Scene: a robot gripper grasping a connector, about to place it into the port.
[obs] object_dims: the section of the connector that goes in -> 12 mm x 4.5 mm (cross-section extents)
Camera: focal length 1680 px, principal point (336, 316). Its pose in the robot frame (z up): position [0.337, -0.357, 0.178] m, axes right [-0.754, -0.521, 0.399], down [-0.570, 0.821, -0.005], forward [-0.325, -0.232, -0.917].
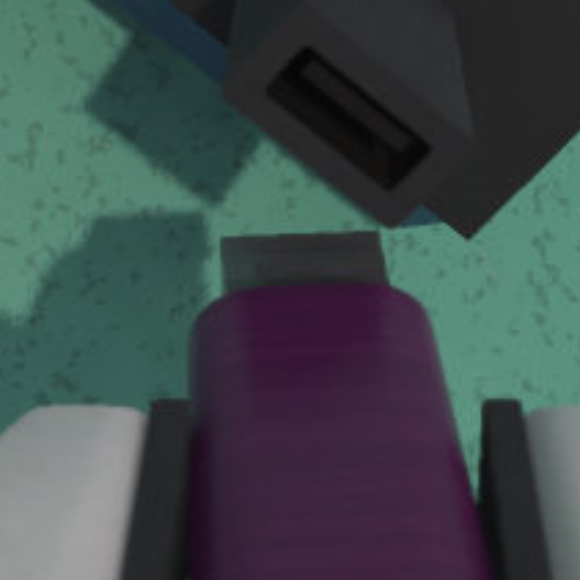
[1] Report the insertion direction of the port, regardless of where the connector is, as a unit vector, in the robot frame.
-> [0.00, -0.61, -0.79]
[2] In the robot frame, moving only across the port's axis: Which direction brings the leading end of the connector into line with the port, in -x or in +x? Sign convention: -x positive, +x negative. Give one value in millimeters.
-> -4.5
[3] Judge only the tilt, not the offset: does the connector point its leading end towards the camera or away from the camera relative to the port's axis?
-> Towards
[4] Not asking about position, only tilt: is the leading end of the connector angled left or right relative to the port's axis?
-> Left
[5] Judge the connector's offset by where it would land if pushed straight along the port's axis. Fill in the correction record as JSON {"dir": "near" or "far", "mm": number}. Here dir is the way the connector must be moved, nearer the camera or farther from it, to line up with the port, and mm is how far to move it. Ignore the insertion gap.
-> {"dir": "near", "mm": 11.0}
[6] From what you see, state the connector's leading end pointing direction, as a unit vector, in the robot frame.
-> [0.08, -0.58, -0.81]
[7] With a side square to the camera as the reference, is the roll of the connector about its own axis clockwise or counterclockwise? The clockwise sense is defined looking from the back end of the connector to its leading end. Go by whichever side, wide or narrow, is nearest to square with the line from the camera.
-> Clockwise
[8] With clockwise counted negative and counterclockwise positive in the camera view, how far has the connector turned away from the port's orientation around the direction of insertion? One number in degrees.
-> +41.1°
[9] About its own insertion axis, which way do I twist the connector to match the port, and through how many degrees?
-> Clockwise, through 41.1 degrees.
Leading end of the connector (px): (300, 258)
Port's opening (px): (348, 120)
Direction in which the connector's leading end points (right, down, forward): [-0.08, -0.52, 0.85]
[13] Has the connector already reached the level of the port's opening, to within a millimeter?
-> Yes
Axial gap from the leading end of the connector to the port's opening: 0.7 mm
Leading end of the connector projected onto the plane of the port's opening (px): (300, 254)
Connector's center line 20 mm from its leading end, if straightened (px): (294, 401)
